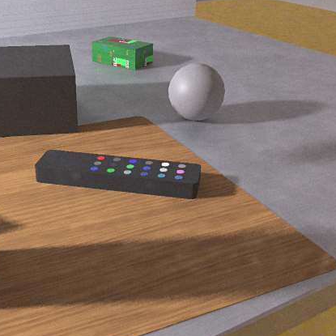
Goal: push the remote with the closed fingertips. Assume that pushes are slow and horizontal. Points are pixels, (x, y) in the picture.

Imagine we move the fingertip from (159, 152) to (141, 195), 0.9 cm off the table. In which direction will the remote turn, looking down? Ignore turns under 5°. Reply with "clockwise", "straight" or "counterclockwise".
clockwise
